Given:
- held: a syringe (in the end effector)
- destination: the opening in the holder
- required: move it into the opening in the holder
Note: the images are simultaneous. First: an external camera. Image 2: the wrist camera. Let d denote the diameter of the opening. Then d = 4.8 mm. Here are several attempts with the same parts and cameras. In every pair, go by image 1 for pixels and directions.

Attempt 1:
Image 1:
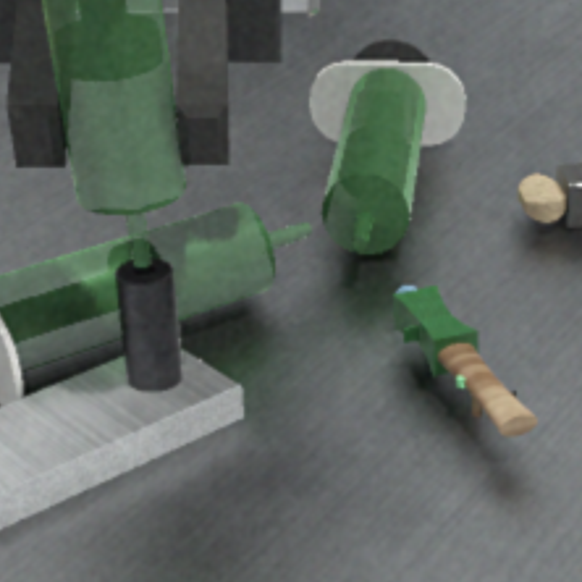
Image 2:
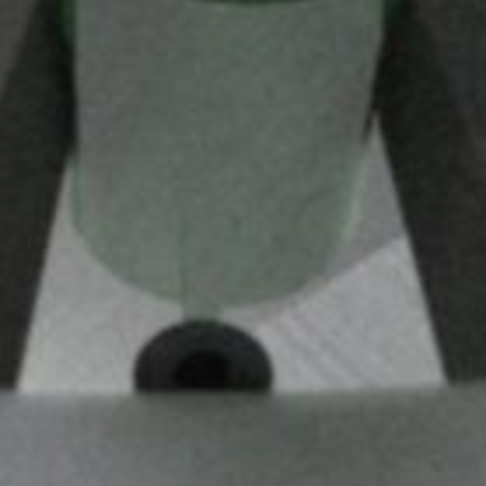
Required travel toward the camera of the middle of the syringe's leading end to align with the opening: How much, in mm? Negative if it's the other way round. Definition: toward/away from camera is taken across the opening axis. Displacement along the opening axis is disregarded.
-3
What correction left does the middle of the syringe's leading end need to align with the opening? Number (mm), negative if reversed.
0
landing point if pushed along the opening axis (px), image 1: (144, 277)

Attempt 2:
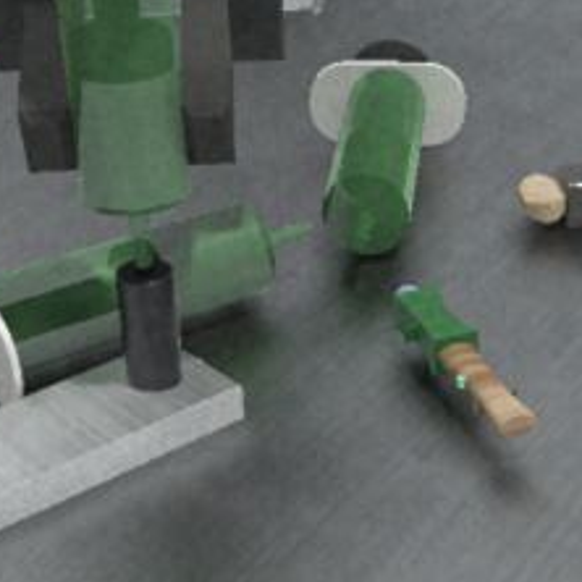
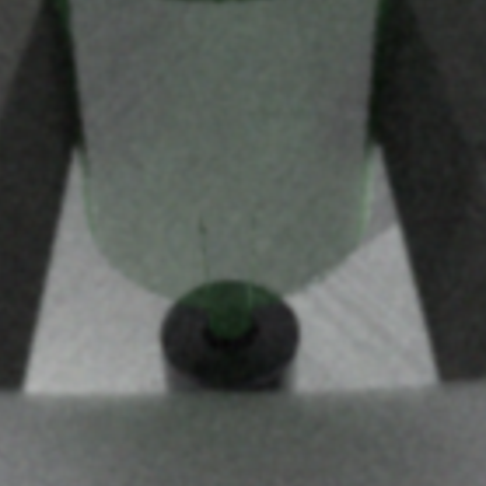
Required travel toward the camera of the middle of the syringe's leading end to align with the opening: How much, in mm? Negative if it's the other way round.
0
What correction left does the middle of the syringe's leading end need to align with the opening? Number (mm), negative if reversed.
0
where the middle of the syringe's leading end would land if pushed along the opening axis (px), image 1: (144, 270)

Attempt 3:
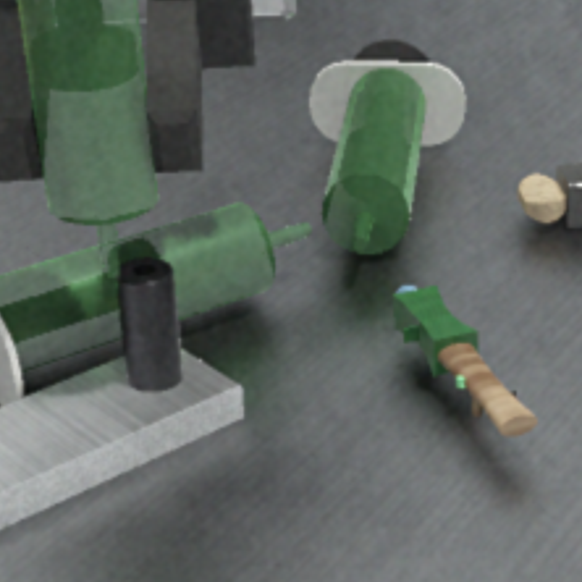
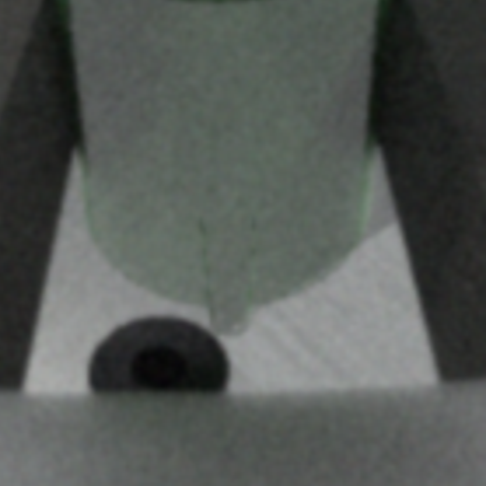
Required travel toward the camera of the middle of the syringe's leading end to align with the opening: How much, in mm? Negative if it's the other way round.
-3
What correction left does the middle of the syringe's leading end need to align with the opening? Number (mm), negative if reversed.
-6
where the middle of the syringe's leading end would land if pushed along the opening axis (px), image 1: (113, 279)

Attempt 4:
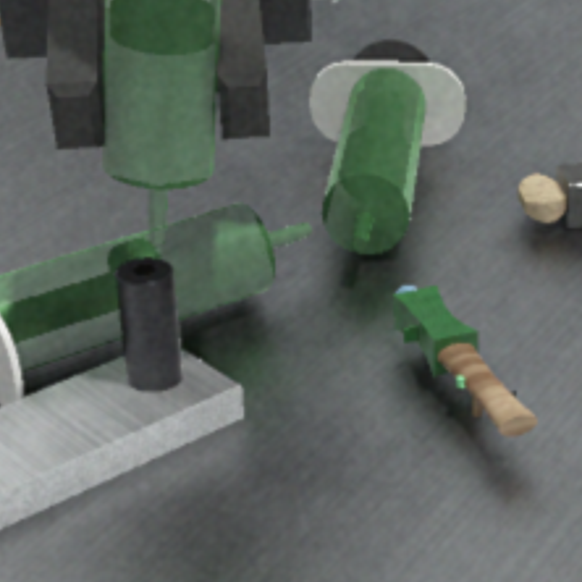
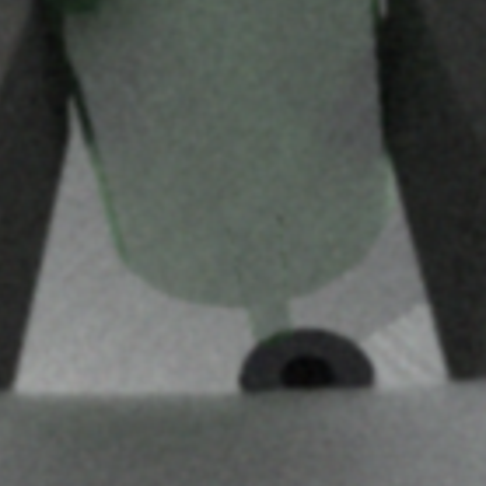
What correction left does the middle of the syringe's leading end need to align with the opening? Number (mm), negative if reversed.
+3
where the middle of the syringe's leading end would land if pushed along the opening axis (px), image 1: (159, 269)
